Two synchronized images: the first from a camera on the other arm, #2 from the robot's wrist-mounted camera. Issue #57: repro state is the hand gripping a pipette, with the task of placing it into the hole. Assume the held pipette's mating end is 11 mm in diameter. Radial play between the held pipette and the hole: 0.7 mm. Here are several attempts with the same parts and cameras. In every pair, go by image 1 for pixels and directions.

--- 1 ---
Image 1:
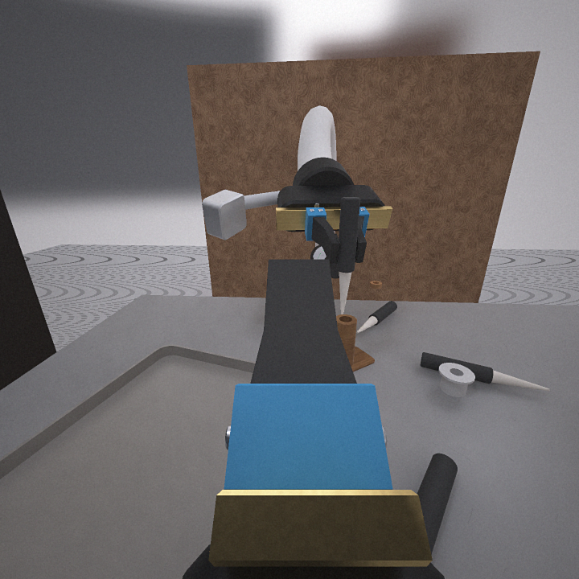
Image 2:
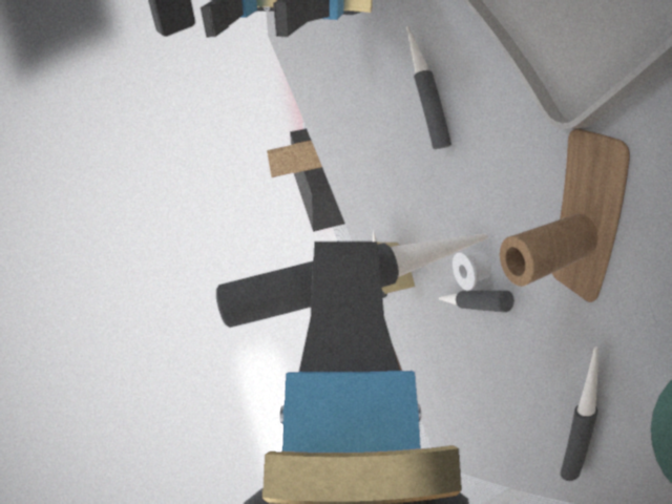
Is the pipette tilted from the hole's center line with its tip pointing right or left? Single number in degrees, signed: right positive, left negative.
-0.5
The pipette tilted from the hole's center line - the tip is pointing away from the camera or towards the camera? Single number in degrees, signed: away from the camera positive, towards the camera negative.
0.9
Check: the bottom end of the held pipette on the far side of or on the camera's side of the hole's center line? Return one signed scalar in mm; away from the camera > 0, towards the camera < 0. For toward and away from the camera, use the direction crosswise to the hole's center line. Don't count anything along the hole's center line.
-13
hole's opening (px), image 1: [345, 319]
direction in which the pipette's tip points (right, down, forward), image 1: [0.00, 0.93, 0.38]

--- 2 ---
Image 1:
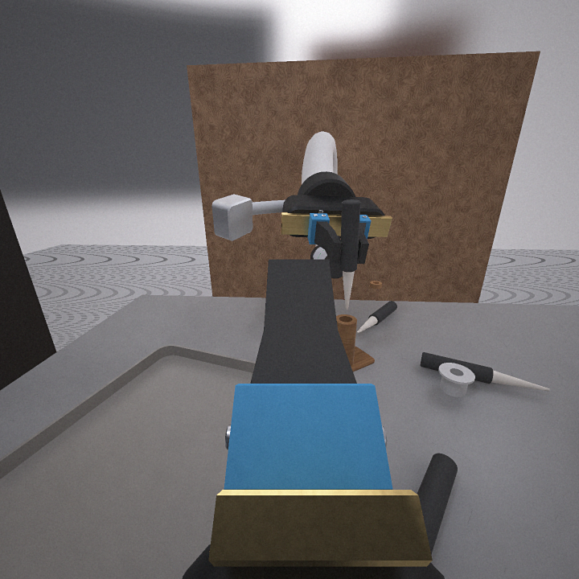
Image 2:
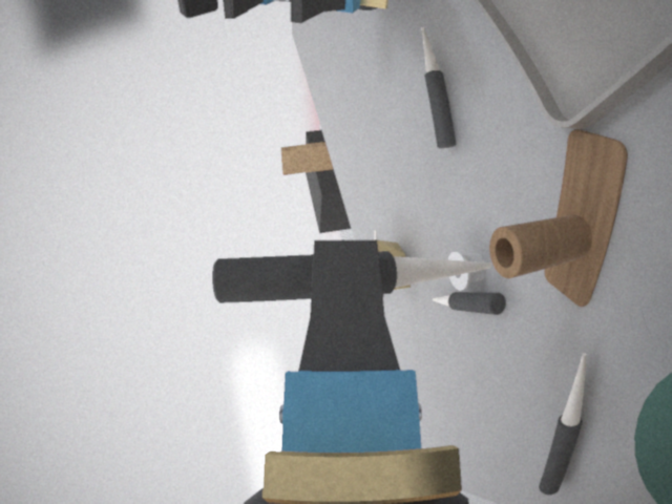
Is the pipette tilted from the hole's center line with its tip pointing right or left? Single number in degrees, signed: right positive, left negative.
1.4
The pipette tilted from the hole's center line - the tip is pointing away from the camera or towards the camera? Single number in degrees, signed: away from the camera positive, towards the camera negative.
6.6
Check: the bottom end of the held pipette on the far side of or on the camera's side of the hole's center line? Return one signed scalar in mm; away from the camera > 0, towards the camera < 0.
4
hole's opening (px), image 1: [345, 319]
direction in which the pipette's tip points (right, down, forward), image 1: [0.05, 0.89, 0.46]
